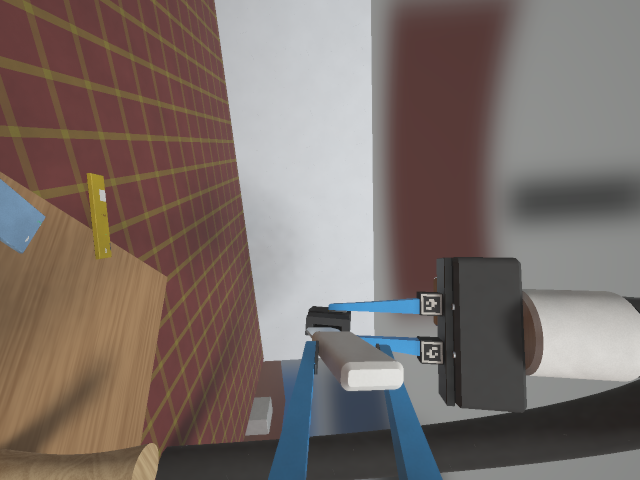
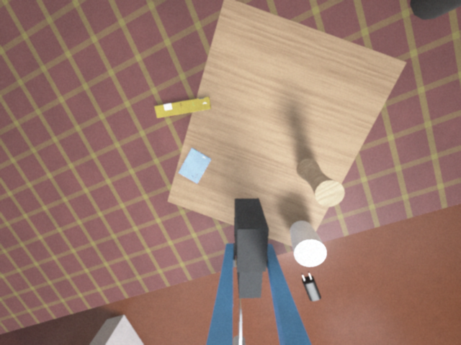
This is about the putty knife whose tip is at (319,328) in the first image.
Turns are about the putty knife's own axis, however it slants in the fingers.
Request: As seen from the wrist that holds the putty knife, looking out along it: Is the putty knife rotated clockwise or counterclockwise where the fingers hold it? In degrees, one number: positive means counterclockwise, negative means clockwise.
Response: 0
